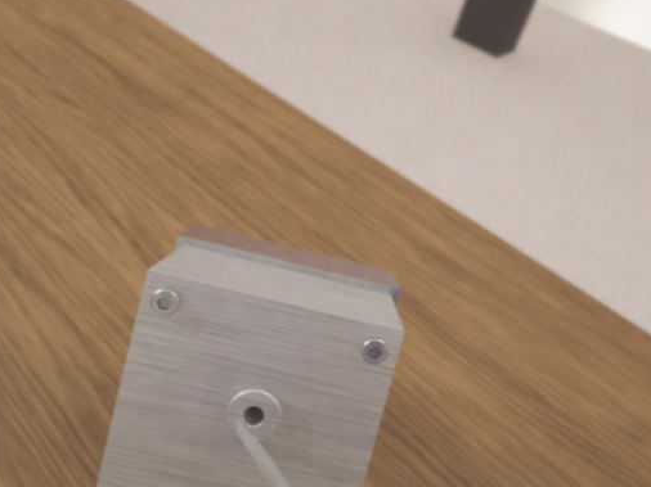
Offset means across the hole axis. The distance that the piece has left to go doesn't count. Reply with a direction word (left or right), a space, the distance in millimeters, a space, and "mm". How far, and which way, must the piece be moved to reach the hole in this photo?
right 3.3 mm
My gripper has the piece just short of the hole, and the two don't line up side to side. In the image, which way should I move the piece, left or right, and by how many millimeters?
Right, 3.3 mm
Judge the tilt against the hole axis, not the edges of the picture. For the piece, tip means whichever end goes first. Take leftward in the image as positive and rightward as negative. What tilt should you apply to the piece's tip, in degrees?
-26.6°
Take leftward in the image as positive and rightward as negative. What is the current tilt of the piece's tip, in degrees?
26.6°
